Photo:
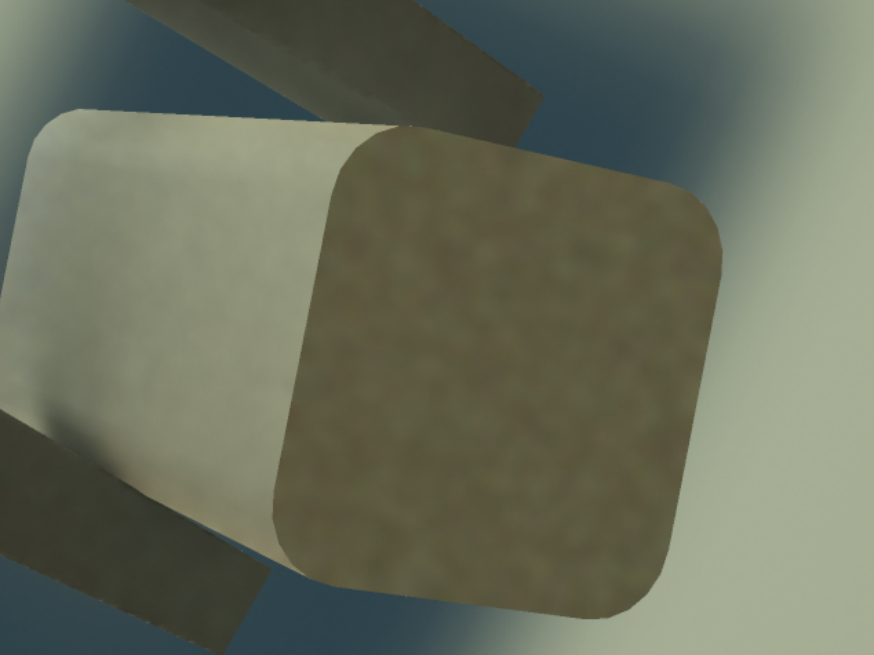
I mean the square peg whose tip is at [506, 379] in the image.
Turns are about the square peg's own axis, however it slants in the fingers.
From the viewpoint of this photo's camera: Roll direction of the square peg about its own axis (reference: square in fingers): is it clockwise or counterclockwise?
counterclockwise
